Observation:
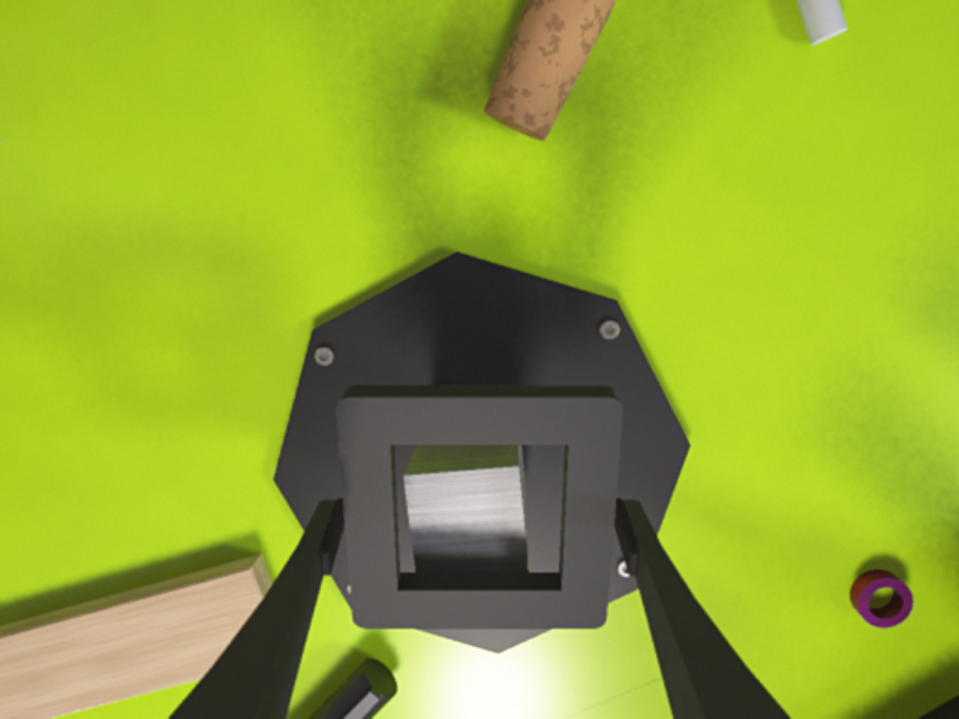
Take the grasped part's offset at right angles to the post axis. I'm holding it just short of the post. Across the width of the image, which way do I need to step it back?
To the left.
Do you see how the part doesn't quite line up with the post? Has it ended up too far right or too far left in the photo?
It's ended up too far right.
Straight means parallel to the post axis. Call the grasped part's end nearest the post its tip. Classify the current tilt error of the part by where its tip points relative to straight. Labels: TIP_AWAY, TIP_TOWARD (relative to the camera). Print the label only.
TIP_TOWARD
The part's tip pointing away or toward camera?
toward
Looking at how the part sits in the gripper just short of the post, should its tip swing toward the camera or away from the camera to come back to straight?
Its tip should swing 10.7° away from the camera.
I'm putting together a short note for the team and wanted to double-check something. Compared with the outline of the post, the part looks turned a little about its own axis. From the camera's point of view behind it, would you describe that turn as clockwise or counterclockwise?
Clockwise
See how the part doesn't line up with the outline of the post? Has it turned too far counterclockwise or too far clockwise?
clockwise
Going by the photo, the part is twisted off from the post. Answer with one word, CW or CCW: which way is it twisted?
CW
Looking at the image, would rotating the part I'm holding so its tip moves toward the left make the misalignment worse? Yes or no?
Yes
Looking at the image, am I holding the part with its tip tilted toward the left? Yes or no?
Yes
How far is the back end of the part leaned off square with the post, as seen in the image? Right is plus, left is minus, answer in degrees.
3.9°
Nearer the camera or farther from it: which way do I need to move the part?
Farther from it.
